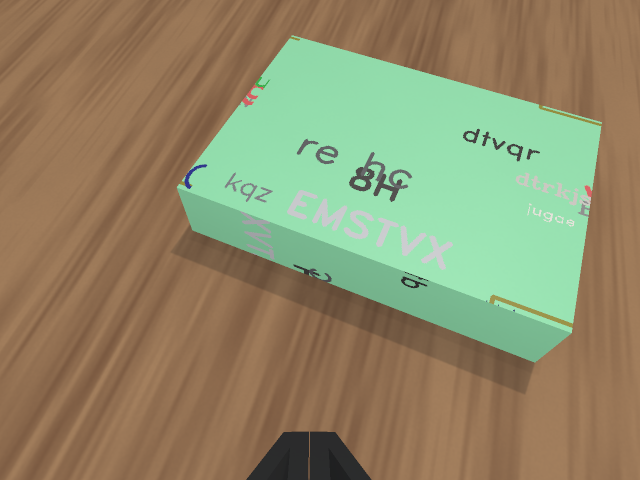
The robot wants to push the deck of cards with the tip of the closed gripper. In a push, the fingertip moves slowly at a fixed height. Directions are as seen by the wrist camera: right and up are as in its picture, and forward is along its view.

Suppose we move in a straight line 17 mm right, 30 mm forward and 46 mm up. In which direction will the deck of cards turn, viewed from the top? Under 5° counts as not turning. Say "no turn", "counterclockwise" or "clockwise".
no turn

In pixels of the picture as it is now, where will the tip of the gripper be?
(378, 218)

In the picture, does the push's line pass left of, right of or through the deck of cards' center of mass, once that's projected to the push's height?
Through it

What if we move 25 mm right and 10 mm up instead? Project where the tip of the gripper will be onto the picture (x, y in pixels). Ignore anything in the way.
(432, 391)

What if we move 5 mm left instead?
(285, 443)
